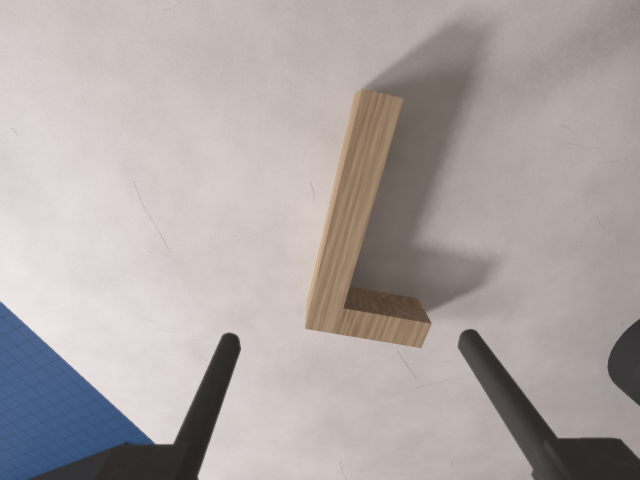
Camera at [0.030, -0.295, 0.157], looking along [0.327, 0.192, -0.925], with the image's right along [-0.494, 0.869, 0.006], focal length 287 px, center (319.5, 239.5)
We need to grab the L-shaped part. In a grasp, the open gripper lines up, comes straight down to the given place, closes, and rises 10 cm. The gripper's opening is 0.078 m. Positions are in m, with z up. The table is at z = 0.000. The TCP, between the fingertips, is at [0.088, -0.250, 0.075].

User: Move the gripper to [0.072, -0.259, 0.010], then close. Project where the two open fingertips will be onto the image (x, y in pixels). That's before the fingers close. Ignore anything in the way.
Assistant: [266, 230] and [409, 228]

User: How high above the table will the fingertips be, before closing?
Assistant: 0.010 m

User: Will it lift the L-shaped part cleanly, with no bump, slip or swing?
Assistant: Yes

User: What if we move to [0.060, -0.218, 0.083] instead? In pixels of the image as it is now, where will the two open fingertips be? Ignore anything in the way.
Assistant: [358, 339] and [598, 335]

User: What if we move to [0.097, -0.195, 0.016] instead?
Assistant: [343, 318] and [473, 316]

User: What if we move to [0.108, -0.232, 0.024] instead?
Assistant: [277, 314] and [416, 312]
